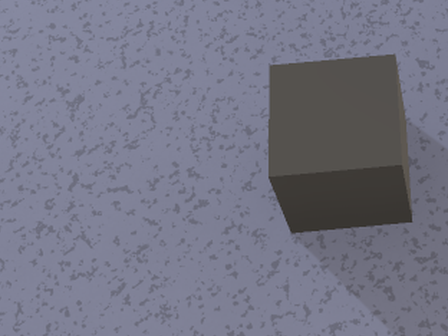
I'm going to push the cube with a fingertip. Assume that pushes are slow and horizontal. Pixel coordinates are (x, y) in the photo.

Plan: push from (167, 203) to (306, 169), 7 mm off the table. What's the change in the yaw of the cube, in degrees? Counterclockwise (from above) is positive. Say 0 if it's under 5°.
0
